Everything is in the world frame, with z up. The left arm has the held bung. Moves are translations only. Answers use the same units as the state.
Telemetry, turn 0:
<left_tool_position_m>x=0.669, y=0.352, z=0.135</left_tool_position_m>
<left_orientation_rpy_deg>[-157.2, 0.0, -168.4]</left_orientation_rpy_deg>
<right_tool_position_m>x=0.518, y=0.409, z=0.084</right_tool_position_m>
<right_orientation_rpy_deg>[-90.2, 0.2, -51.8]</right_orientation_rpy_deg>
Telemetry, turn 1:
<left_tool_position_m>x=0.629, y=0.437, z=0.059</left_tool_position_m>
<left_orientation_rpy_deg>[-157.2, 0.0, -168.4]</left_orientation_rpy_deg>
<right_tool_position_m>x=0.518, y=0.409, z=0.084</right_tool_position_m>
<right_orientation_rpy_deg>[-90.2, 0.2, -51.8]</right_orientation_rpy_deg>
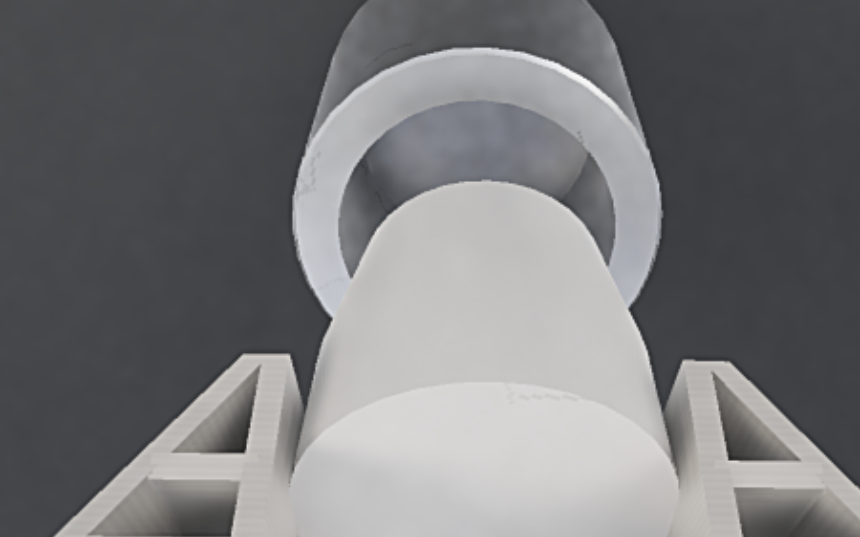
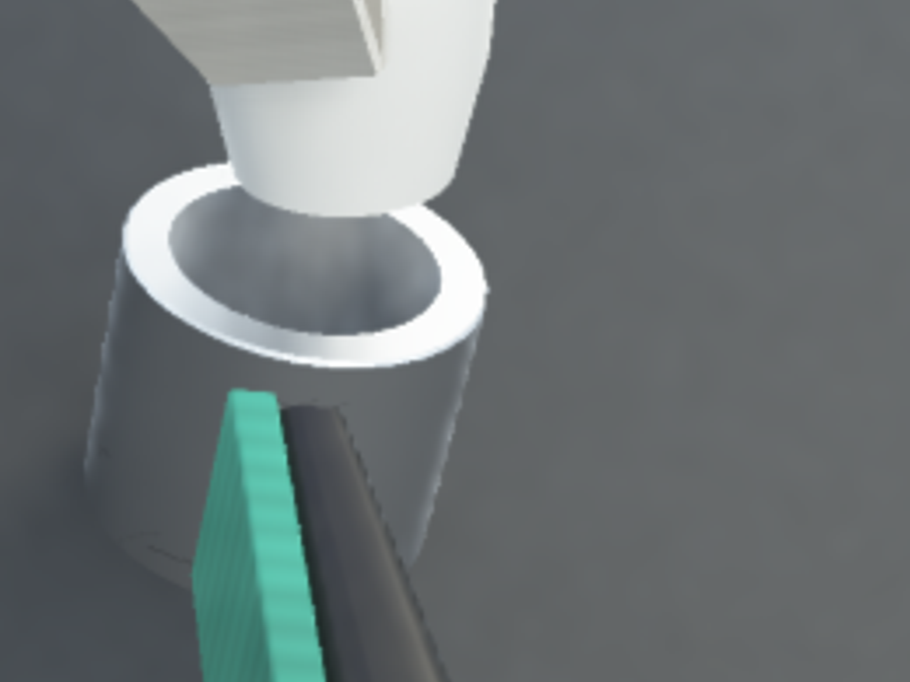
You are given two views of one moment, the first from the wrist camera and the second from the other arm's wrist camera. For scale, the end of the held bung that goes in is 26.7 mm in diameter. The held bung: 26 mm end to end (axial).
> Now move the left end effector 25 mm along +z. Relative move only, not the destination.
x=0.000, y=0.000, z=0.025
